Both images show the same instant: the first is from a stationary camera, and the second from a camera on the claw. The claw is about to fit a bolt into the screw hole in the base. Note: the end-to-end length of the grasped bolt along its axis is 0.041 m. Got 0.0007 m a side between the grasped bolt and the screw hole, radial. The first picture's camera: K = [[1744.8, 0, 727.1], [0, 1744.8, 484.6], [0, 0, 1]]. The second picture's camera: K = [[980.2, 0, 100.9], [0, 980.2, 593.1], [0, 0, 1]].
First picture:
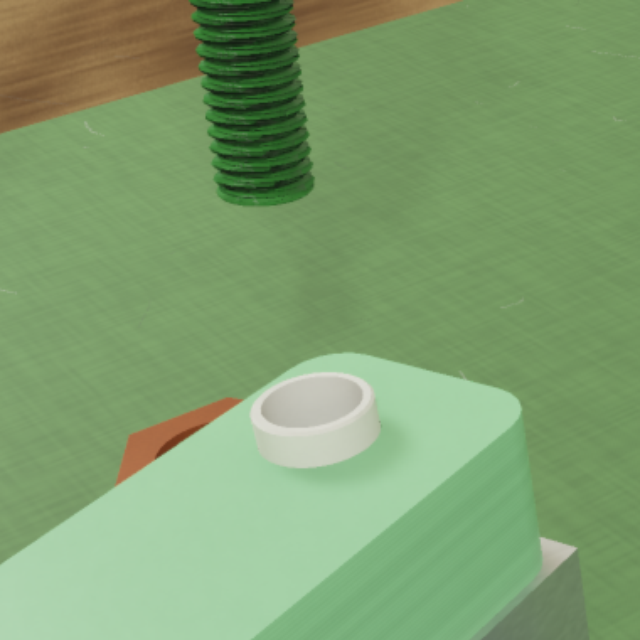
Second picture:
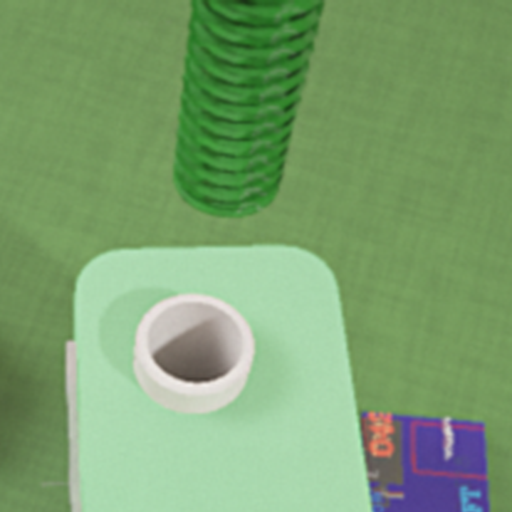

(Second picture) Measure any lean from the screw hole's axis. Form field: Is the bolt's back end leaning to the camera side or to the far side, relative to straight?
The back end leans 6° to the far side.
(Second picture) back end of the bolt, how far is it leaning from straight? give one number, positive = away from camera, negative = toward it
+6°
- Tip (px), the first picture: [266, 191]
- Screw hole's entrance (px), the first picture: [312, 401]
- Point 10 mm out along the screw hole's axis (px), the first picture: [297, 334]
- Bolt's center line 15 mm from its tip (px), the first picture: [250, 69]
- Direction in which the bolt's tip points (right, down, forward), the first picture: [0.00, 0.88, 0.48]
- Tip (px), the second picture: [225, 181]
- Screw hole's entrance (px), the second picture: [195, 342]
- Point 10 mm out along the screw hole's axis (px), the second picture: [203, 295]
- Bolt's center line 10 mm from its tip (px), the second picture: [240, 98]
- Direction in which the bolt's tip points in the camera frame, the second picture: [-0.03, 0.44, 0.90]
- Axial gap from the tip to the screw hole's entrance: 29.7 mm
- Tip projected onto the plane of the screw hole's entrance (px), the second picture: [195, 342]
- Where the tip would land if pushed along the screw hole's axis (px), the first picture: [312, 401]
